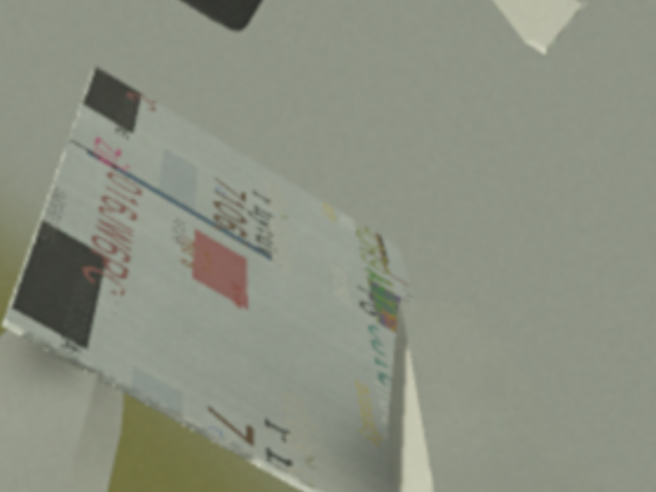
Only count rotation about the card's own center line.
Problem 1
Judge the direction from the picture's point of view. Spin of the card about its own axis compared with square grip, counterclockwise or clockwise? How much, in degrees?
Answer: clockwise, 30 degrees
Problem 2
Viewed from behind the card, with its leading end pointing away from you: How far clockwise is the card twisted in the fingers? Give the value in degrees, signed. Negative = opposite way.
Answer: 30
